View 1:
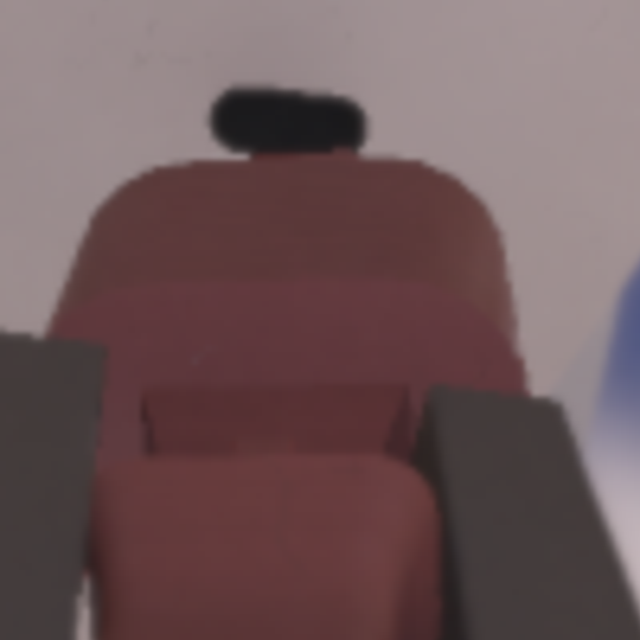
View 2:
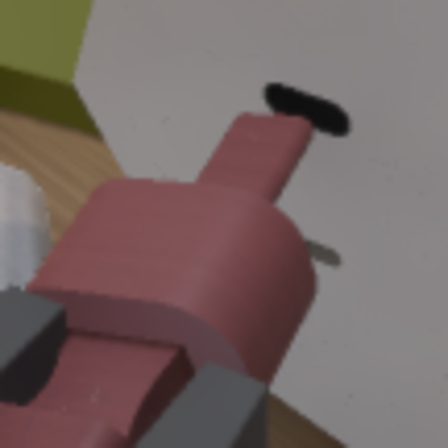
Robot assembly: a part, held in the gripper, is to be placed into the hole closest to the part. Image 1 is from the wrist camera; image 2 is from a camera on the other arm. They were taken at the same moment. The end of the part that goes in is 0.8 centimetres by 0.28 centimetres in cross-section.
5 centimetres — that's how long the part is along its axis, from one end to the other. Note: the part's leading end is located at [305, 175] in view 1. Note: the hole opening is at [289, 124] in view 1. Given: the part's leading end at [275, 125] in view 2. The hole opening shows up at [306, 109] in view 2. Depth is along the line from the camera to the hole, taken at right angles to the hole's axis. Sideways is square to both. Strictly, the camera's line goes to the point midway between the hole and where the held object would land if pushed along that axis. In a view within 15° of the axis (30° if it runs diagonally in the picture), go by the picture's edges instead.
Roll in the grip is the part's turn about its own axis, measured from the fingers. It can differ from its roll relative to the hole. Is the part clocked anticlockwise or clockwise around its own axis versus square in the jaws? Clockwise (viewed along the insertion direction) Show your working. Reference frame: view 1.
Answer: Across its tip, its midline runs from [238, 177] to [372, 173]
Square in the fingers, that would run from [239, 164] to [371, 186]
So it's rolled about 12° anticlockwise
=> Anticlockwise
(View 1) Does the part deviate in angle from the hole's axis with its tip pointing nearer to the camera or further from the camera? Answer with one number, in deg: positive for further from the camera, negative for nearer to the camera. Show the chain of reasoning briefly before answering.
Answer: Tip at [305, 175]
30 mm back along its center line: [276, 469]
If it were straight, that would be at [392, 478]
The difference has a component of 36.7 px nearer to the camera
At about 22.5 px/mm, that's 36.7 / 22.5 = 1.6 mm
Its rear end leans asin(1.6 / 30) = 3° that way, so its tip points further from the camera
=> +3
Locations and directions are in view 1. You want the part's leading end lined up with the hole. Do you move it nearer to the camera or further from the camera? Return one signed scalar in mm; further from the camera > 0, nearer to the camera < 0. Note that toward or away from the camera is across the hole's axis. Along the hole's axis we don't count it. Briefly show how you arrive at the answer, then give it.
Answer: View 1: tip at [305, 175], hole at [289, 124]
View 2: tip at [275, 125], hole at [306, 109]
Let g be the gap along the axis, d the offset away from view 1's camera, and s the offset to the right in view 1
s ≈ 0.1 mm
In view 1 it looks 3.0 mm out along the axis: 0.38 g + 0.93 d = 3.0
In view 2 it looks 2.9 mm out along the axis: 0.78 g - 0.36 d + 0.52 s = 2.9
Solving: g = 4.3 mm, d = 1.5 mm
=> -1.5
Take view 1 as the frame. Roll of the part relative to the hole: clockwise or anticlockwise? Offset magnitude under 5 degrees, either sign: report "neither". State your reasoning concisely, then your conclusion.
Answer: Across its tip, its midline runs from [238, 177] to [372, 173]
Matched to the hole, that would run from [239, 164] to [371, 186]
So it's rolled about 12° anticlockwise
=> Anticlockwise
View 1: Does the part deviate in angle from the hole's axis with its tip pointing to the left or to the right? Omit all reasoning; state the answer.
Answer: Right
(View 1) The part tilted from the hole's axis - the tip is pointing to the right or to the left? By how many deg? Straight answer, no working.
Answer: Right, 8 degrees
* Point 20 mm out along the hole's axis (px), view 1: [333, 281]
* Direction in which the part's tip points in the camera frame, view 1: [0.07, -0.23, 0.97]
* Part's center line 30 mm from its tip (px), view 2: [126, 373]
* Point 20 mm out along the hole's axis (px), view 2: [187, 250]
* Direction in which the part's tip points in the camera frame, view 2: [0.34, -0.71, 0.62]
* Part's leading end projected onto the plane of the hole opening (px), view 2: [299, 97]
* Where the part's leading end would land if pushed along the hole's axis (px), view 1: [297, 145]
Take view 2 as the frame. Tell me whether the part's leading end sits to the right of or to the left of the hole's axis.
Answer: Left
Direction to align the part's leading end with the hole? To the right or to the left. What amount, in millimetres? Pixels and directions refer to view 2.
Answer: Right, 1.2 mm
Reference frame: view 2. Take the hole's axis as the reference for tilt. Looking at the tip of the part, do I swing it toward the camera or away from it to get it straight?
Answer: Toward
